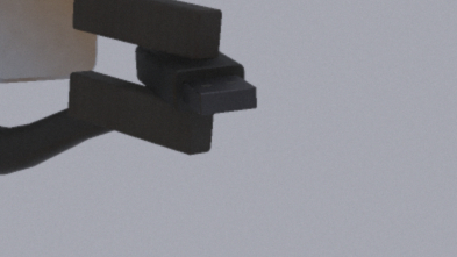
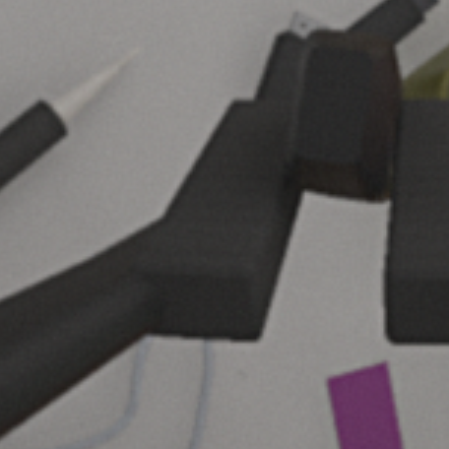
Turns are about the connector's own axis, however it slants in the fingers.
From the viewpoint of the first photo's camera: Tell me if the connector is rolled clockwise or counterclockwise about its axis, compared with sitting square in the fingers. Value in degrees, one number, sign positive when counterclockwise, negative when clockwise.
8

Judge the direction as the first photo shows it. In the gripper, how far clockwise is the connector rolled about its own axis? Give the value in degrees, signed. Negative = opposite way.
-8
